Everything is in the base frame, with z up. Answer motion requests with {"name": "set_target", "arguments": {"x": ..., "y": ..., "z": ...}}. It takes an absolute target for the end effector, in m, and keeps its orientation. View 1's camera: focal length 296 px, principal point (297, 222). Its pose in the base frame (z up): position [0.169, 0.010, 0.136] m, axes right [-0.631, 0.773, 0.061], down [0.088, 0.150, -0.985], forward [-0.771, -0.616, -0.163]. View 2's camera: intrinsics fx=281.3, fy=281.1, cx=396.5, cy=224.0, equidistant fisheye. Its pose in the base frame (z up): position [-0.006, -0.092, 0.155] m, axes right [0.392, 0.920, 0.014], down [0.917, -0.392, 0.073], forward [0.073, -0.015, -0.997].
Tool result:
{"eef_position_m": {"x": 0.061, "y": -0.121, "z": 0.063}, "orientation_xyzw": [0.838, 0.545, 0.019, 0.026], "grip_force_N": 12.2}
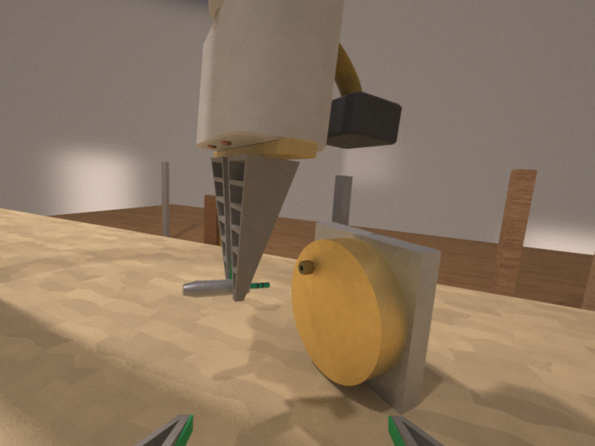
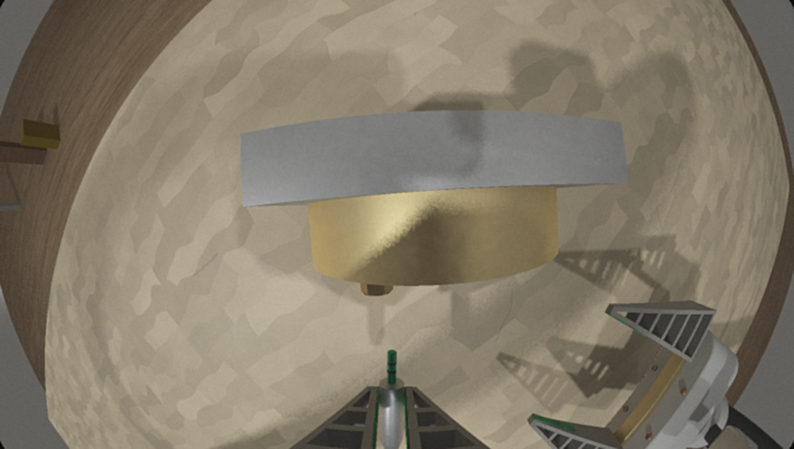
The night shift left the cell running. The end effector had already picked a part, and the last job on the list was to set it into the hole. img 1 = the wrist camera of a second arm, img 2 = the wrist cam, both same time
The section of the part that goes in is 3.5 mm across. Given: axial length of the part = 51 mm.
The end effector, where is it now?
{"x": 0.061, "y": -0.121, "z": 0.063}

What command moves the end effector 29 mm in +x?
{"name": "set_target", "arguments": {"x": 0.090, "y": -0.121, "z": 0.063}}
